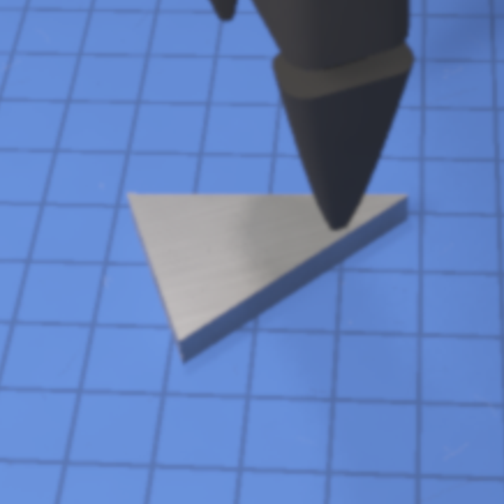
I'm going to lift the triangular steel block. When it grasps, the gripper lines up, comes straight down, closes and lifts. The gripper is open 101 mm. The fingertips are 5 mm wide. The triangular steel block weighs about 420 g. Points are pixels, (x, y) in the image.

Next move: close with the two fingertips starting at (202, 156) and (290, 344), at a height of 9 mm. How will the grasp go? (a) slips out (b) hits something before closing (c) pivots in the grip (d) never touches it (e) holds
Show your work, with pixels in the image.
Way in: clear.
The fingers overlap it by 5 mm from their tips.
Width at the pads: 50 mm
Once gripped, the pads press on it about 20° from head-on.
Weight: about 420 g
Center of mass: (240, 252), 2 mm horizontally from the middle of where it's gripped
The pads can hold that.
Answer: e
